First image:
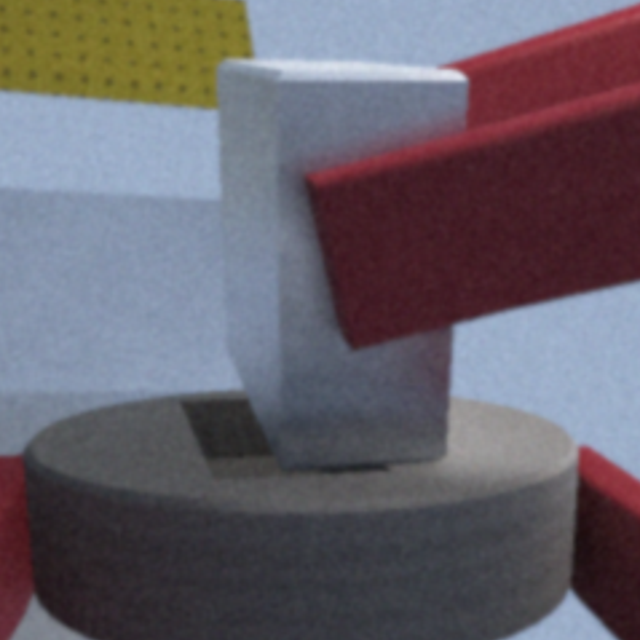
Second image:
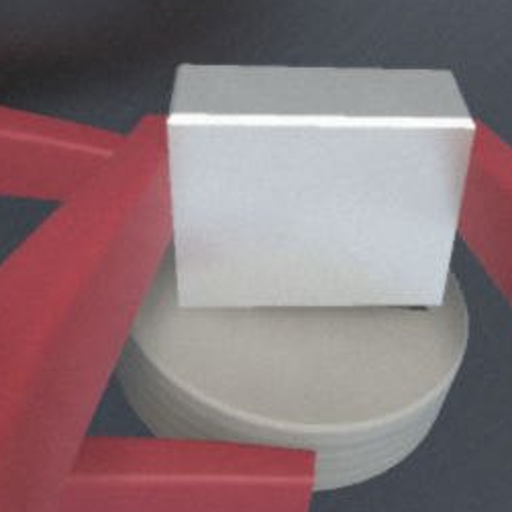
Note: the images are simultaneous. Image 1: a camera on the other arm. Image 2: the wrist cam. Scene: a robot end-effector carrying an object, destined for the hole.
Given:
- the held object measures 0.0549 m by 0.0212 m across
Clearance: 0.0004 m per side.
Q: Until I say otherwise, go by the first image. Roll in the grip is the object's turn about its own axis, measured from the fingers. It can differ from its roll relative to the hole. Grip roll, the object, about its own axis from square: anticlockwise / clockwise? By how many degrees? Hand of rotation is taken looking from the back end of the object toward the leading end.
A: 0°
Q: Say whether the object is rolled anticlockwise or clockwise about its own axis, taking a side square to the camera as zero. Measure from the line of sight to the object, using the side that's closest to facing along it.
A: Anticlockwise
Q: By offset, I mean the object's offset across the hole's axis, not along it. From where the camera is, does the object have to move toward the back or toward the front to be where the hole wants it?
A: front
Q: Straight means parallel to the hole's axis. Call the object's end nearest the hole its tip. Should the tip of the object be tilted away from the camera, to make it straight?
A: No
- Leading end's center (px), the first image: [319, 400]
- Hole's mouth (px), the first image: [268, 430]
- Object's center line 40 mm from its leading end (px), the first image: [321, 114]
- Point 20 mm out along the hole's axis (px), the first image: [266, 293]
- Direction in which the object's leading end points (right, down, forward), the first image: [-0.01, 0.92, 0.40]
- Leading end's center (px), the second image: [309, 274]
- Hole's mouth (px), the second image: [304, 264]
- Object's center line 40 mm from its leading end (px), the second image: [319, 119]
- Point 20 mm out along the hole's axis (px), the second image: [322, 197]
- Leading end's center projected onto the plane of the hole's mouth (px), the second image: [305, 288]
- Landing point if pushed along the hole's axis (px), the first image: [319, 428]
